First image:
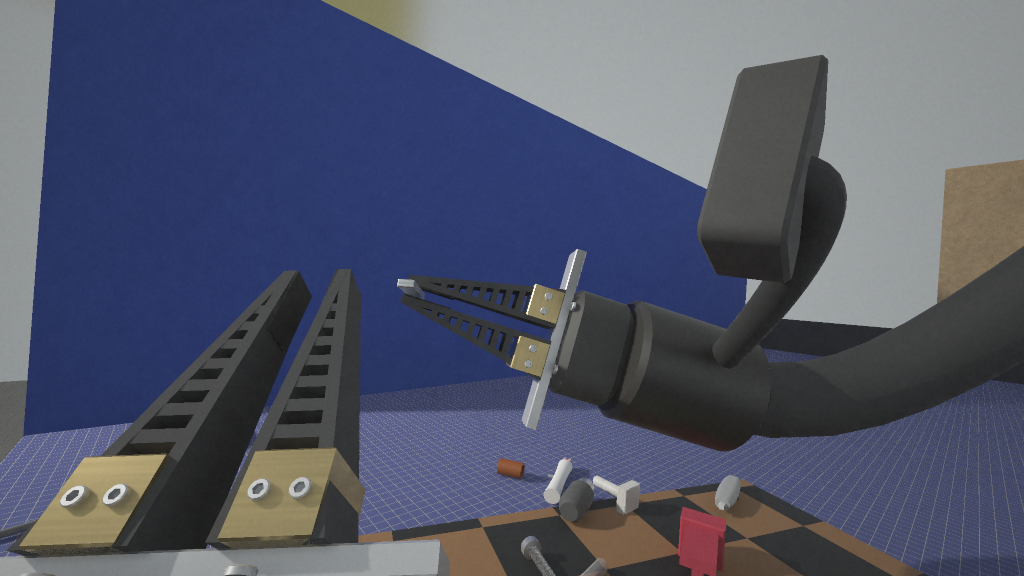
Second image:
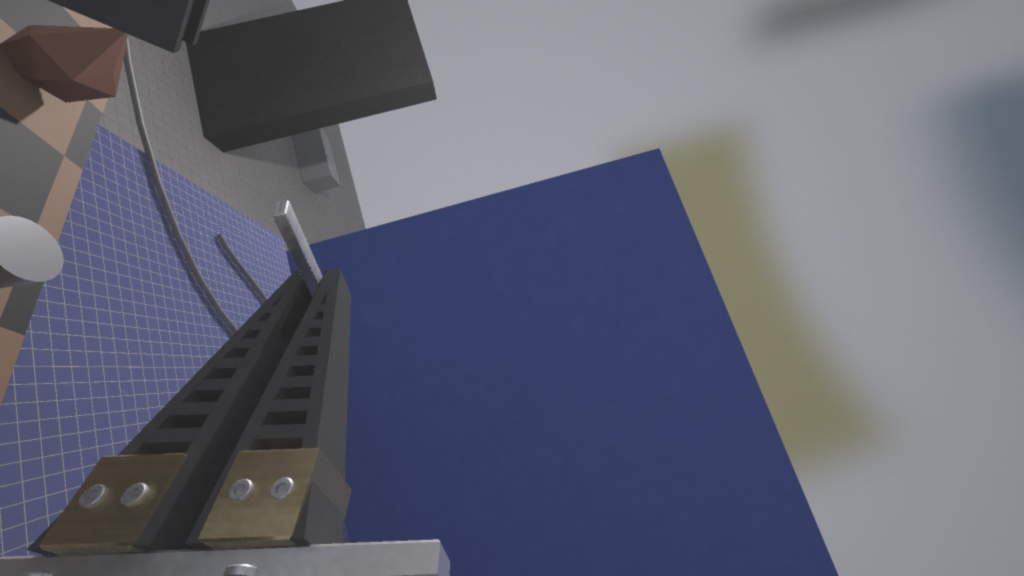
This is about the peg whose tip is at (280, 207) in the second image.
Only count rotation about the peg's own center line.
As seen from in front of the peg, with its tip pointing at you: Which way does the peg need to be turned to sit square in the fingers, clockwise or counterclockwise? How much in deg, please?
14 degrees clockwise

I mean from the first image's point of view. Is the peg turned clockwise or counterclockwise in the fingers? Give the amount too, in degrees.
14 degrees counterclockwise

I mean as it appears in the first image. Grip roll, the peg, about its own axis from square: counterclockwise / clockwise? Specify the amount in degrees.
14 degrees counterclockwise
